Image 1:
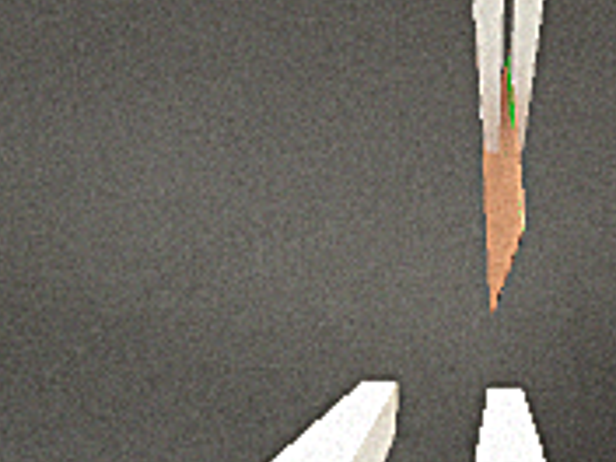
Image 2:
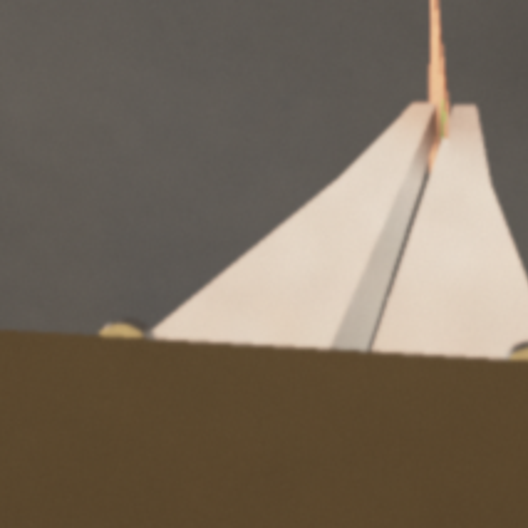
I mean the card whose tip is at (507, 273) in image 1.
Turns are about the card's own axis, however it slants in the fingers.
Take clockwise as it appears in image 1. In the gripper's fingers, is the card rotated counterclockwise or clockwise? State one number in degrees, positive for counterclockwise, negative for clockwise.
-8.8
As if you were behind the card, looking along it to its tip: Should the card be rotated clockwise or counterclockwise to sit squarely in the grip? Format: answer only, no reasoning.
clockwise
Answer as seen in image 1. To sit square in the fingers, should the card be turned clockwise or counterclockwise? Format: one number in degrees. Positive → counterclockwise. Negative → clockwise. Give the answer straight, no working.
8.8
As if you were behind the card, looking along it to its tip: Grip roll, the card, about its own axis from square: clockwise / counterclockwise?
counterclockwise
